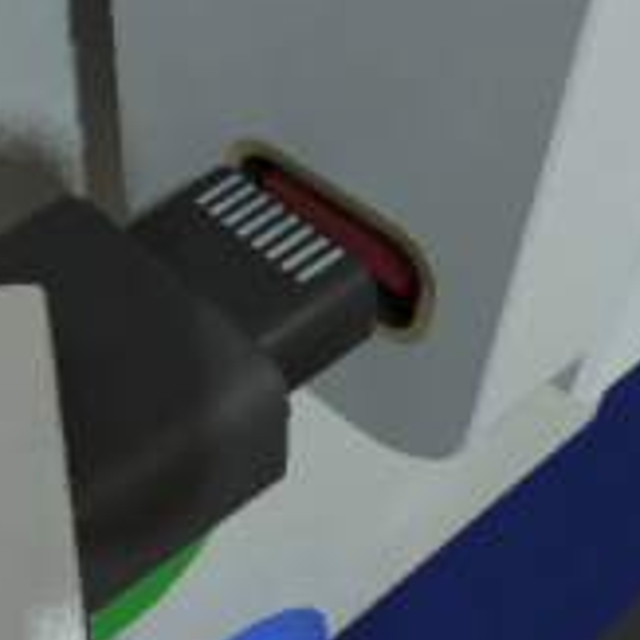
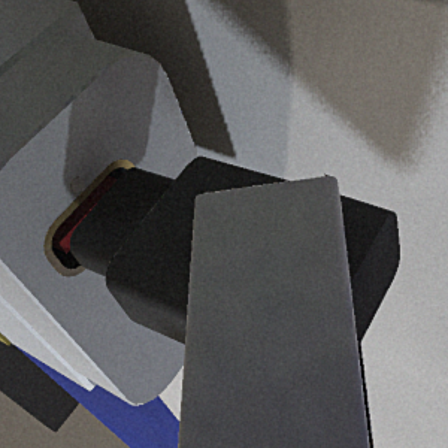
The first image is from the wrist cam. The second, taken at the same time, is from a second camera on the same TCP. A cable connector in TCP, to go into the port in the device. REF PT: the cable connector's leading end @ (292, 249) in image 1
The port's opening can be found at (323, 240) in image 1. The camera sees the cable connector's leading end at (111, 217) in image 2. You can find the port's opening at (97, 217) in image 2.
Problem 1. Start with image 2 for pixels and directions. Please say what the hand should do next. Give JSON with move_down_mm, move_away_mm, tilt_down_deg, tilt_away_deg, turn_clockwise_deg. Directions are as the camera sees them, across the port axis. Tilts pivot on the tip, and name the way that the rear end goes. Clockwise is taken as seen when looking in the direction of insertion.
{"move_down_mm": 0.9, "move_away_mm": -0.2, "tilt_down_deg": 3, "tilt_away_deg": 0, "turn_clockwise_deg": 0}
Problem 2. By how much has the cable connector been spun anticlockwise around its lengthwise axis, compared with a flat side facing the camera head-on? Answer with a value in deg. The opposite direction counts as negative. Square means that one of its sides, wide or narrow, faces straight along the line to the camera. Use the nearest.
-27
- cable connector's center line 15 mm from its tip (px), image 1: (113, 370)
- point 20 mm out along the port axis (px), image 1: (92, 405)
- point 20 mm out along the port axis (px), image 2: (210, 268)
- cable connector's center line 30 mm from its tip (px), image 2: (299, 284)
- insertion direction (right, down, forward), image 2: [-0.84, -0.33, 0.42]
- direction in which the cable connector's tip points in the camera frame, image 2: [-0.86, -0.28, 0.42]
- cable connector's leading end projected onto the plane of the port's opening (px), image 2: (101, 212)
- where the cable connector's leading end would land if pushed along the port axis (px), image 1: (313, 234)
